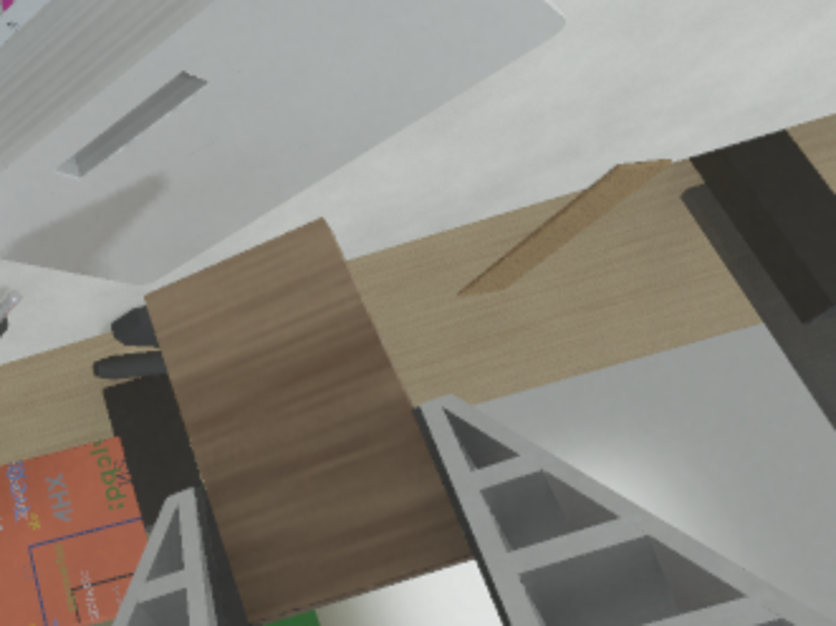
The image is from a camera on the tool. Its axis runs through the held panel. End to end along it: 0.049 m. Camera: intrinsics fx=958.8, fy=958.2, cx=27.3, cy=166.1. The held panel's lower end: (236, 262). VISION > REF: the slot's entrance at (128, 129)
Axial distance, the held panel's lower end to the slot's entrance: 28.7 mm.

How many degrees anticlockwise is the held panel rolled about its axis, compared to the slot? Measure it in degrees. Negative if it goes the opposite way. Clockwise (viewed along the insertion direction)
-19
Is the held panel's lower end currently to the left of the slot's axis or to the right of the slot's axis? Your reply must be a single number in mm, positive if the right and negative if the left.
9.2
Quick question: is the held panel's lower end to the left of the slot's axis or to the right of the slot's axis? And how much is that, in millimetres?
right, 9.2 mm
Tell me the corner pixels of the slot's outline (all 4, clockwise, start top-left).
(53, 171), (183, 72), (209, 84), (81, 179)
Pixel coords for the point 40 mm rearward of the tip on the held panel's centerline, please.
(336, 521)
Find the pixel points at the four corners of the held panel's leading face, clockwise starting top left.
(142, 294), (322, 215), (332, 229), (157, 305)
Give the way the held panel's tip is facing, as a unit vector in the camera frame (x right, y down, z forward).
[-0.22, -0.81, 0.54]
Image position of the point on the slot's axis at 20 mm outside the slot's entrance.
(162, 230)
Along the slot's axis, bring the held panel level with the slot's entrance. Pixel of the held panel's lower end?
(181, 115)
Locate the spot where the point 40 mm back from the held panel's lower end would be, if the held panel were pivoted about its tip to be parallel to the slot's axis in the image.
(333, 523)
